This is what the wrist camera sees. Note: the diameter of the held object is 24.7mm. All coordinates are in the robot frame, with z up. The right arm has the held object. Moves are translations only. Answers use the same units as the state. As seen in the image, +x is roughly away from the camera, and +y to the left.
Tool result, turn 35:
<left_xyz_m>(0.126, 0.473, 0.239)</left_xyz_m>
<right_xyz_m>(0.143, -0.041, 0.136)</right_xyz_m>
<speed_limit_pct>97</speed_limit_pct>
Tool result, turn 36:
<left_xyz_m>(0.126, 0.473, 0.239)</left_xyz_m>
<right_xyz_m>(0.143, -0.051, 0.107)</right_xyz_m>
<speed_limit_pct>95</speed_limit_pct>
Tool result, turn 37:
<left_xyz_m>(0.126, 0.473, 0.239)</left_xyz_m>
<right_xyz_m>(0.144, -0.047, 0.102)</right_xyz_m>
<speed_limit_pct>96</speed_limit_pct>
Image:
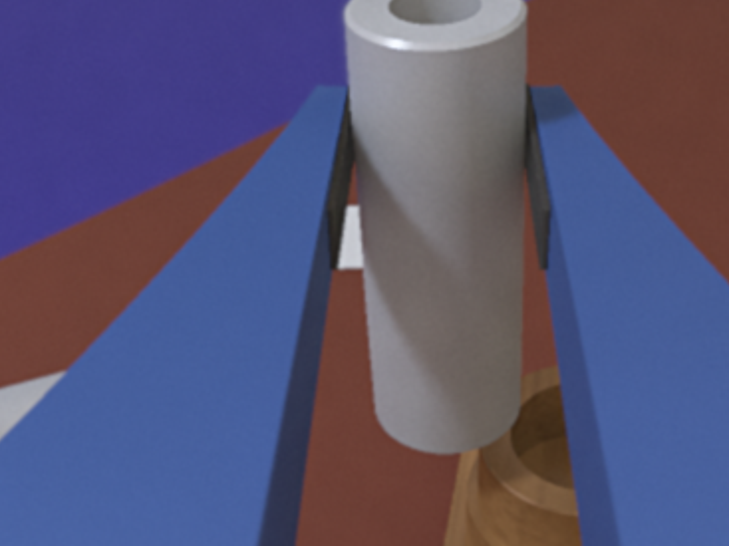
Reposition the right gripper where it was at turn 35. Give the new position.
(0.143, -0.041, 0.136)
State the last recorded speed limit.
96%
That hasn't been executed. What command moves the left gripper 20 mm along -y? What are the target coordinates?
(0.126, 0.453, 0.239)
